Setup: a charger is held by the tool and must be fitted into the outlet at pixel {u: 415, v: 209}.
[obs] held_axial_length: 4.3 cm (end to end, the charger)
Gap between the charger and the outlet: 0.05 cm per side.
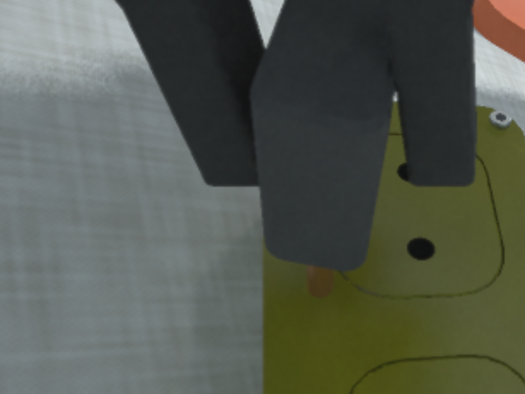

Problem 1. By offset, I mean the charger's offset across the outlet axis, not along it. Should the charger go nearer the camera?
No
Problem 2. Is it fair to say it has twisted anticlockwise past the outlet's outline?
No
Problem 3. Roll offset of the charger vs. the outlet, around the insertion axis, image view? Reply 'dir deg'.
cw 12
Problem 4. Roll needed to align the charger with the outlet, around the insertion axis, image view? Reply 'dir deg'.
ccw 12
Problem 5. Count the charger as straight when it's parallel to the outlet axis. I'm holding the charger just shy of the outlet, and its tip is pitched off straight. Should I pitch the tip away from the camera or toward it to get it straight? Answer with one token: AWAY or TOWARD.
AWAY
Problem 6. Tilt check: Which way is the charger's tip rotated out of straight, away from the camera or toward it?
The tip is rotated 2° toward the camera.
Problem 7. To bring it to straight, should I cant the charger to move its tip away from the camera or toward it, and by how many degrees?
Tip away from the camera, 2°
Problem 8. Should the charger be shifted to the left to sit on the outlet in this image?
No
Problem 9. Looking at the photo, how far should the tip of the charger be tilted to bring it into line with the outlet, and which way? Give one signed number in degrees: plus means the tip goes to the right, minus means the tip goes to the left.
4°
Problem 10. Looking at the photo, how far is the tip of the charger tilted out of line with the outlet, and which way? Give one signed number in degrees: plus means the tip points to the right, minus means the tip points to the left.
-4°
